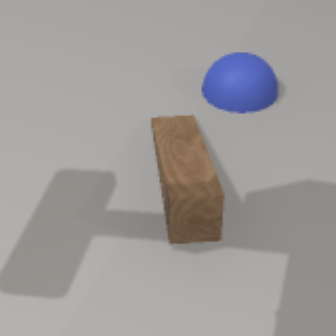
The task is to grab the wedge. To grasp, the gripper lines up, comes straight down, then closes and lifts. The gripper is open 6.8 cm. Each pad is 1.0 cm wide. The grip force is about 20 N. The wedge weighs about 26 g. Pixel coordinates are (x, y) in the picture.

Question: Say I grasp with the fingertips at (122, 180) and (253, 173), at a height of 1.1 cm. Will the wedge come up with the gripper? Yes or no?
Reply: Yes
